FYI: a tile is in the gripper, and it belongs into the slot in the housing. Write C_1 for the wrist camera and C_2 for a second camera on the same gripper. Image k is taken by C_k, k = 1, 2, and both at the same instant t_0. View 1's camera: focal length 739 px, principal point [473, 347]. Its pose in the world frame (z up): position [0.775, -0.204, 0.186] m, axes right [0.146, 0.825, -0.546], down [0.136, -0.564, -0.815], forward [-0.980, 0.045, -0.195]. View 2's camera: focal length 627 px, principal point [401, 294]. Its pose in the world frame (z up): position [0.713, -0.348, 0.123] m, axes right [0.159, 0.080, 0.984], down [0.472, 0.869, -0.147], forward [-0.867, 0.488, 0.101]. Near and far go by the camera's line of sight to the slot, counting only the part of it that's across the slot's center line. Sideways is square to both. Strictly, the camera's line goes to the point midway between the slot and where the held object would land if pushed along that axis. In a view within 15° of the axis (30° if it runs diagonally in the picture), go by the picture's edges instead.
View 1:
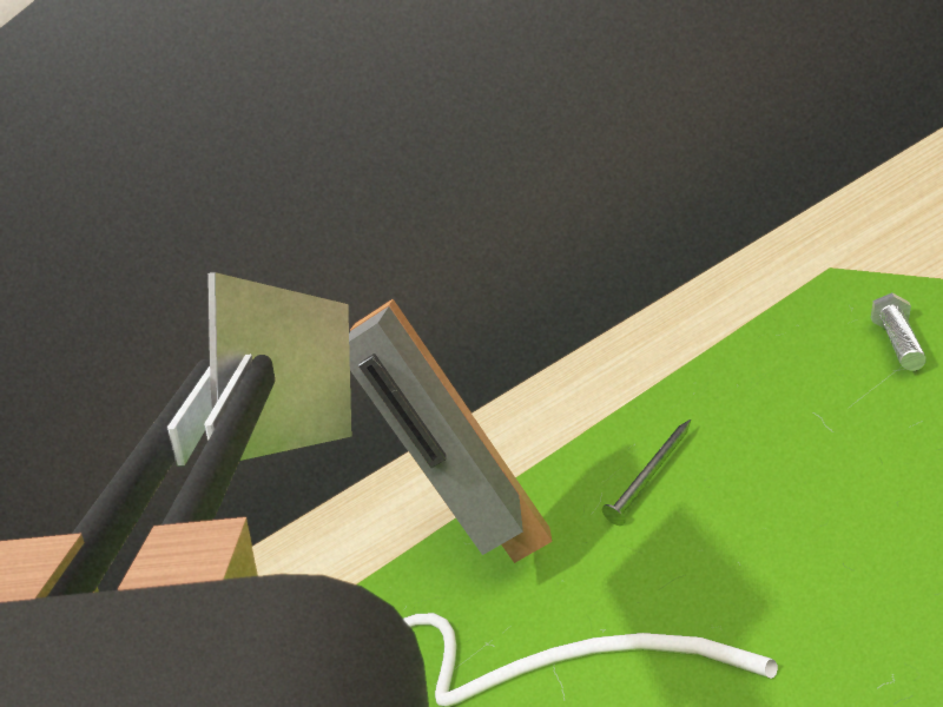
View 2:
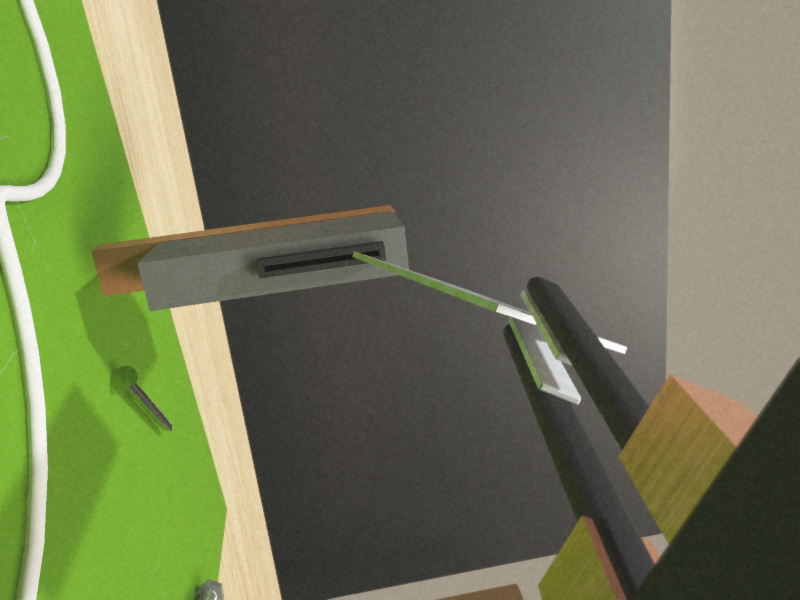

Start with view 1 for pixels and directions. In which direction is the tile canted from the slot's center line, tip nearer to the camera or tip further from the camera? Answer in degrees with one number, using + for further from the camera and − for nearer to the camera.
9
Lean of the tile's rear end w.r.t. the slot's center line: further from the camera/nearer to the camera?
nearer
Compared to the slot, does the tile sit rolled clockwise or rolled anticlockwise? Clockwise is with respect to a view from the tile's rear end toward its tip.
clockwise
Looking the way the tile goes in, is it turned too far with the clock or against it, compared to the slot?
With it
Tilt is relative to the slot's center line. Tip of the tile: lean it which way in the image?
Left
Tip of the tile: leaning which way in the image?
Right
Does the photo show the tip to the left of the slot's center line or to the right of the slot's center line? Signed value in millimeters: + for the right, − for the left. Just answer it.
-27.2
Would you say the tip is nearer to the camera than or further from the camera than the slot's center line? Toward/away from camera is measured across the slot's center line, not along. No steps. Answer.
nearer
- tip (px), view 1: [347, 370]
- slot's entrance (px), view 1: [402, 413]
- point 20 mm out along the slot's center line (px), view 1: [397, 429]
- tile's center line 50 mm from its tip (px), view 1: [284, 369]
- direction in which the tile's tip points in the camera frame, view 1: [0.22, 0.04, 0.97]
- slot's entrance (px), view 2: [322, 260]
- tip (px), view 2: [408, 272]
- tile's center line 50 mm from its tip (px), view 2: [481, 299]
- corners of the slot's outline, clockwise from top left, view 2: [263, 266], [379, 250], [379, 255], [264, 272]
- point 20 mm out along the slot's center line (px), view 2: [323, 273]
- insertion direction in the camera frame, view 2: [-0.14, -0.30, 0.94]
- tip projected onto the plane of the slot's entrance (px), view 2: [397, 253]
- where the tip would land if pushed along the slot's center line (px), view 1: [360, 349]
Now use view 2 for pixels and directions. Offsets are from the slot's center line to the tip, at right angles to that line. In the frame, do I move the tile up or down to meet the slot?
down
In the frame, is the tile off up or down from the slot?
up
